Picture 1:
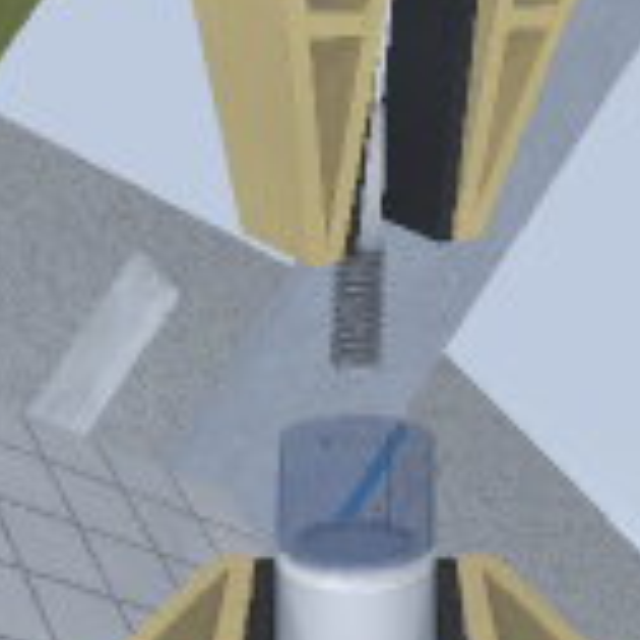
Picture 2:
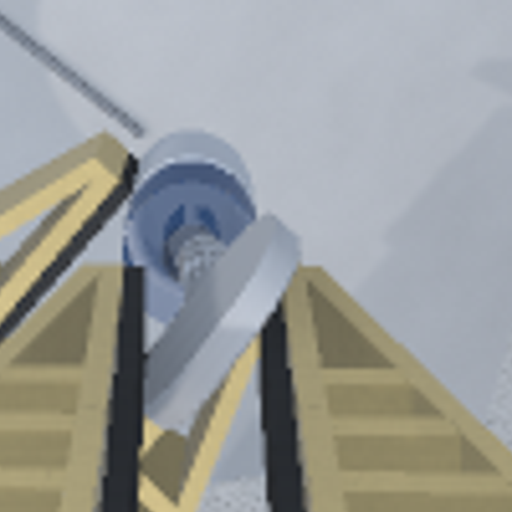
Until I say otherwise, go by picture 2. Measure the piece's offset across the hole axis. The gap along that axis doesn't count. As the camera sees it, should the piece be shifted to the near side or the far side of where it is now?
the far side

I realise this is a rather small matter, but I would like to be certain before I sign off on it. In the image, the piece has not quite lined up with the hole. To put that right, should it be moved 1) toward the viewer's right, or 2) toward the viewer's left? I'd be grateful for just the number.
2

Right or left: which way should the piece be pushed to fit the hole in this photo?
It should be pushed to the left.

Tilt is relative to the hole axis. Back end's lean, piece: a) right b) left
a

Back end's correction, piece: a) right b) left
b

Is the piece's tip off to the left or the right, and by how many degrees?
The left, 4°
